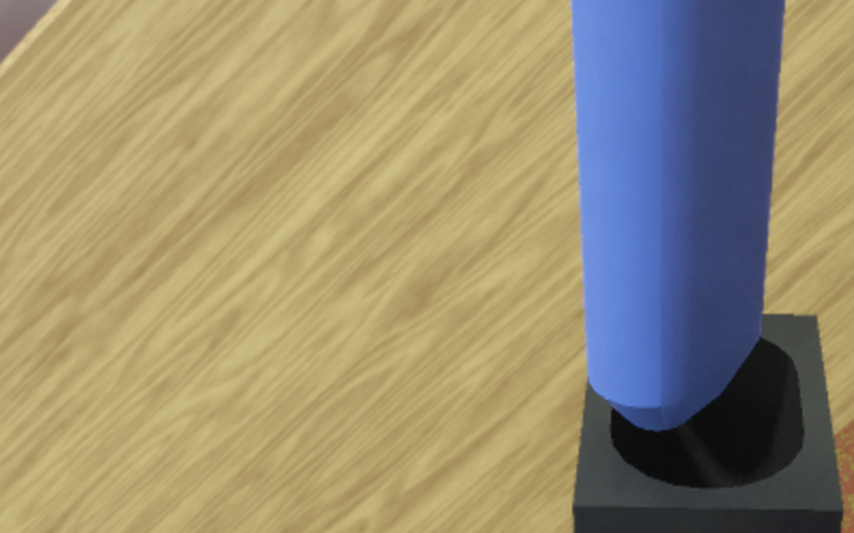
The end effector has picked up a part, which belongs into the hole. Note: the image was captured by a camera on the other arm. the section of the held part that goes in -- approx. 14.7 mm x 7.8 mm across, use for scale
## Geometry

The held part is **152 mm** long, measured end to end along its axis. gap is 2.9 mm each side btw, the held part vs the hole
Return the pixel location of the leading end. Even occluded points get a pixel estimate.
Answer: (675, 396)
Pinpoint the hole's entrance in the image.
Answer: (706, 400)
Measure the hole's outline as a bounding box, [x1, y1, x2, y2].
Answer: [609, 327, 804, 487]
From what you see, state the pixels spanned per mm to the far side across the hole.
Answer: 7.9
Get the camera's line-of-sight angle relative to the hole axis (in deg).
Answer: 56°
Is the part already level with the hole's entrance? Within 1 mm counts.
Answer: Yes
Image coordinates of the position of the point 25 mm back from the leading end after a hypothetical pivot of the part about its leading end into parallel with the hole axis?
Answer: (681, 40)
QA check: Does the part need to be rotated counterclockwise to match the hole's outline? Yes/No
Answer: Yes
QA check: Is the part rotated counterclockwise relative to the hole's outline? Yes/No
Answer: No
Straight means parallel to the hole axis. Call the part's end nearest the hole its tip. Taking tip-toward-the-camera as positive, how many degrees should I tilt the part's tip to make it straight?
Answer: 3 degrees
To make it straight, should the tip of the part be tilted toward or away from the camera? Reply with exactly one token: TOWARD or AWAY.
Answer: TOWARD
